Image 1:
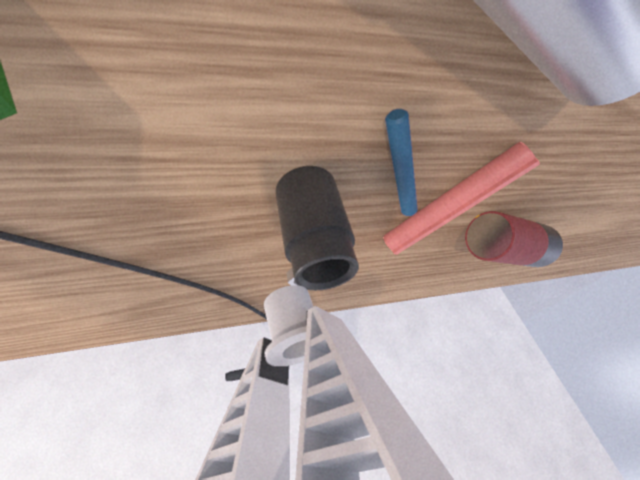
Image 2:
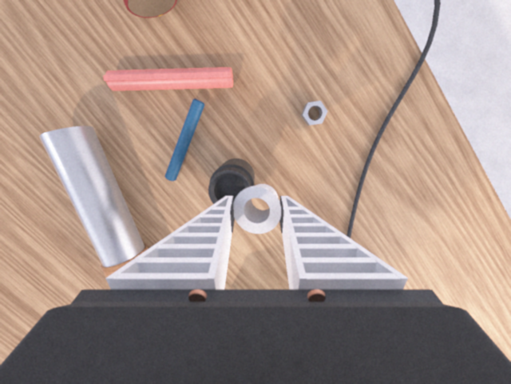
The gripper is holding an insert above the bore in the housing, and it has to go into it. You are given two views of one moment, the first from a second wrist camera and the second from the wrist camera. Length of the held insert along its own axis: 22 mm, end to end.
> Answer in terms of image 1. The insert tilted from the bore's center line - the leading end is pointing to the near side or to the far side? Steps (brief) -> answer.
Leading end at [286, 299]
20 mm back along its center line: [299, 344]
If it were straight, that would be at [293, 347]
The difference has a component of 1.7 px to the near side
At about 0.8 px/mm, that's 1.7 / 0.8 = 2.1 mm
Its rear end leans asin(2.1 / 20) = 6° that way, so its leading end points to the far side
Final answer: far side
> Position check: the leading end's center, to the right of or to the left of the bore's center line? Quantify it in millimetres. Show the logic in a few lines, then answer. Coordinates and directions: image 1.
Leading end at [286, 299], bore at [327, 275]
Gap along the axis ≈ 1.7 mm
Pushed straight in, it lands at [286, 295]
Its miss has a component of 44.3 px left
Scale that way ≈ 2.44 px/mm
Offset = 44.3 / 2.44 = 18.2 mm
Final answer: 18.2 mm left
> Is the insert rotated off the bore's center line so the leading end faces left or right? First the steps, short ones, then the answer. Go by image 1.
Leading end at [286, 299]
20 mm back along its center line: [299, 344]
If it were straight, that would be at [293, 347]
The difference has a component of 6.8 px right
At about 2.69 px/mm, that's 6.8 / 2.69 = 2.5 mm
Its rear end leans asin(2.5 / 20) = 7° that way, so its leading end points left
Final answer: left
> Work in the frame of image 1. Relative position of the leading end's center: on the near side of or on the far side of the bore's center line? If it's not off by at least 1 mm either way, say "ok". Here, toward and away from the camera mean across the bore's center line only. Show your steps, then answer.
Image 1: leading end at [286, 299], bore at [327, 275]
Image 2: leading end at [262, 199], bore at [229, 191]
Let g be the gap along the axis, d the offset away from image 1's camera, and s the offset to the right in image 1
s ≈ -18.1 mm
In image 1 it looks 5.7 mm out along the axis: 0.88 g + 0.47 d + 0.04 s = 5.7
In image 2 it looks -4.4 mm out along the axis: 0.28 g - 0.92 d - 0.27 s = -4.4
Solving: g = 1.6 mm, d = 10.6 mm
Final answer: far side
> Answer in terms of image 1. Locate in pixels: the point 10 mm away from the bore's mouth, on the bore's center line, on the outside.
[333, 298]
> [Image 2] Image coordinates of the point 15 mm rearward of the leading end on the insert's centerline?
[258, 206]
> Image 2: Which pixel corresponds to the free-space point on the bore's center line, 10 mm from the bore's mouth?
[227, 196]
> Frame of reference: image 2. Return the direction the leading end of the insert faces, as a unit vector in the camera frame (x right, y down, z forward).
[0.17, -0.24, 0.96]
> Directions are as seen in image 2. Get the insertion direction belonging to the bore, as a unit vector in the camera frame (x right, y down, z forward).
[0.00, -0.25, 0.97]
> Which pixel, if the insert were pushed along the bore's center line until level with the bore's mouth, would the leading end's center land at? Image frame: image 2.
[262, 198]
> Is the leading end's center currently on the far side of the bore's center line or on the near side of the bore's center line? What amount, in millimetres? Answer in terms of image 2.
0.5 mm to the far side
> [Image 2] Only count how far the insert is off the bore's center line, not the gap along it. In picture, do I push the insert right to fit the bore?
No
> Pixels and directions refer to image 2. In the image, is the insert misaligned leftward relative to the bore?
No
